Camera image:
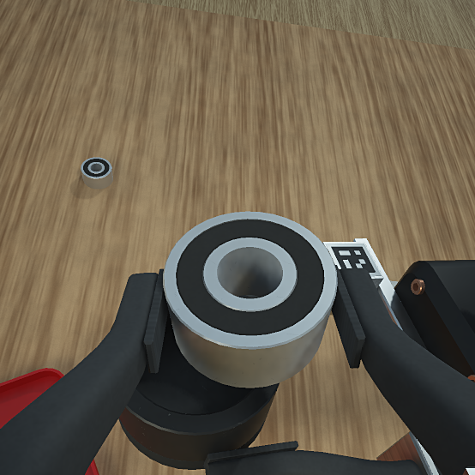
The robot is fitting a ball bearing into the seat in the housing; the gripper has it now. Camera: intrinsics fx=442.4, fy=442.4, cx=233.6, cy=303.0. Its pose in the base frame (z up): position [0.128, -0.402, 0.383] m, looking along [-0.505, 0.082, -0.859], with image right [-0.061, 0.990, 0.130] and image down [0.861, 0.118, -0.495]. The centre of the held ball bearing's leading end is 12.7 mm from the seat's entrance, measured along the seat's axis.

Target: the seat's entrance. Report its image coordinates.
(196, 347)
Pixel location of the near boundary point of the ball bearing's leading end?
(242, 387)
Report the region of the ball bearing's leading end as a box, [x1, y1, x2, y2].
[173, 260, 323, 387]
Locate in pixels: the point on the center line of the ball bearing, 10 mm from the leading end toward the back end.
(249, 291)
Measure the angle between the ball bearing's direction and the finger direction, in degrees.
70.8
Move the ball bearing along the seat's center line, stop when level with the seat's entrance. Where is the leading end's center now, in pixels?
(241, 348)
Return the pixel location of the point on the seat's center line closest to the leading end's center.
(198, 316)
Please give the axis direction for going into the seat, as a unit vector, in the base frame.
[0.13, 0.04, -0.99]
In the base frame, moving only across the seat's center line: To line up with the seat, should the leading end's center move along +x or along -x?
+x
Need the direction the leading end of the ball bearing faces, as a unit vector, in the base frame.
[0.07, 0.14, -0.99]
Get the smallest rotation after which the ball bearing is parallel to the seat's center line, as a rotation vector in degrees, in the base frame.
[-6, -3, -1]
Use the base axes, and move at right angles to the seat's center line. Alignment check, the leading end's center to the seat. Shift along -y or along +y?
-y
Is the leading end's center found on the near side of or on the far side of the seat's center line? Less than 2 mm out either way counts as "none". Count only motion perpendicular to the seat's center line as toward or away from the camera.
none
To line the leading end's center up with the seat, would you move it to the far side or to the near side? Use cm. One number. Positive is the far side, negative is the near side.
-0.15
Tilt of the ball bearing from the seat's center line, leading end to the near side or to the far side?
Far side
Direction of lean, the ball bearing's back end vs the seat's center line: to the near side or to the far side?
Near side
